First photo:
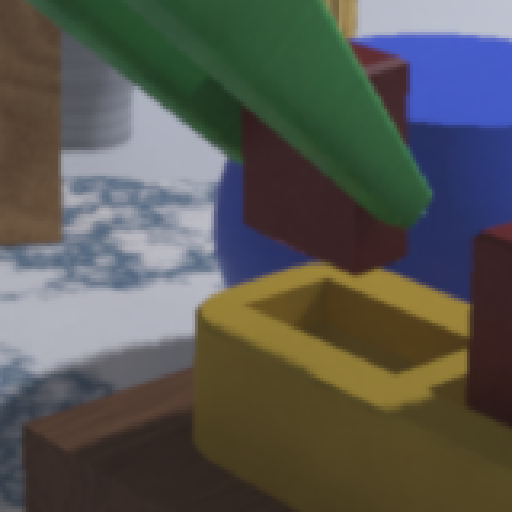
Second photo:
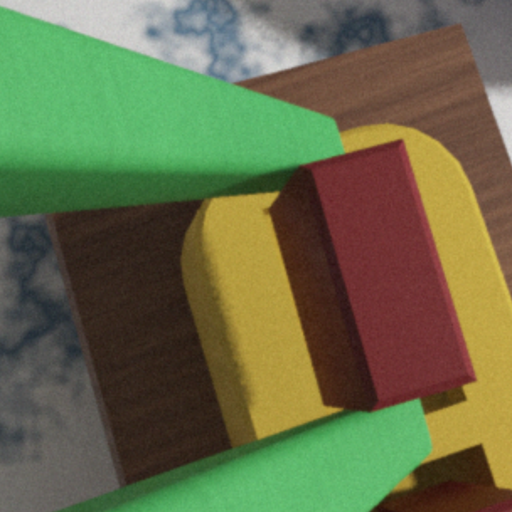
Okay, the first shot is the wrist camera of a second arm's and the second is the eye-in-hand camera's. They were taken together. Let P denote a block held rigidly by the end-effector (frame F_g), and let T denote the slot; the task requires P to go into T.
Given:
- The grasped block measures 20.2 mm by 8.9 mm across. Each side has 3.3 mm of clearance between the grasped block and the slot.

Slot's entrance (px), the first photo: [359, 323]
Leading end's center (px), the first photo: [323, 244]
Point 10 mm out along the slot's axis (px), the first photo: [361, 250]
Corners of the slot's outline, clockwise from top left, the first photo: [243, 304], [327, 277], [482, 343], [396, 375]
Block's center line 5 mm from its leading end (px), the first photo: [323, 208]
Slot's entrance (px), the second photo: [364, 304]
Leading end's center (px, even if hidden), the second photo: [336, 294]
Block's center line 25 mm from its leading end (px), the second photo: [385, 272]
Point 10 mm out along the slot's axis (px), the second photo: [386, 294]
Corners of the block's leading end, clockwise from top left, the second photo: [276, 215], [345, 197], [397, 375], [327, 396]
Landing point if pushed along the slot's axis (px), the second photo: [314, 306]
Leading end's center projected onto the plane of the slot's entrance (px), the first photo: [321, 330]
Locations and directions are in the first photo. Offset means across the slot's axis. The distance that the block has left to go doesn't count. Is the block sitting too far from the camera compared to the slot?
No
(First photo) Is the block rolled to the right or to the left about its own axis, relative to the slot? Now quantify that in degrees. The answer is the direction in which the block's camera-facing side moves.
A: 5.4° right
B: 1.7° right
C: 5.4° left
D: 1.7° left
D
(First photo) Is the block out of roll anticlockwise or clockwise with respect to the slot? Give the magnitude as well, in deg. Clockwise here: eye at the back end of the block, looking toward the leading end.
Clockwise, 1.7°
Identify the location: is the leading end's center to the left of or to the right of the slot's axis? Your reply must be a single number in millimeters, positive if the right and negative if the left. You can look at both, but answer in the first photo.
-5
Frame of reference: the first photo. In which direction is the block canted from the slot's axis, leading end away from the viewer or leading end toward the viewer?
Away
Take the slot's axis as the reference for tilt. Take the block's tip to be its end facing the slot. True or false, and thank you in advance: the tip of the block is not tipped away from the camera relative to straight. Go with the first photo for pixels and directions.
False
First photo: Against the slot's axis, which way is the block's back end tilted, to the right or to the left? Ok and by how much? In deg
Left, 1.7°
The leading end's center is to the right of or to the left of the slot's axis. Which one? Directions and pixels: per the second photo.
Left
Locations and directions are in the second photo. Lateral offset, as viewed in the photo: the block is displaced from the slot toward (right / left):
Left
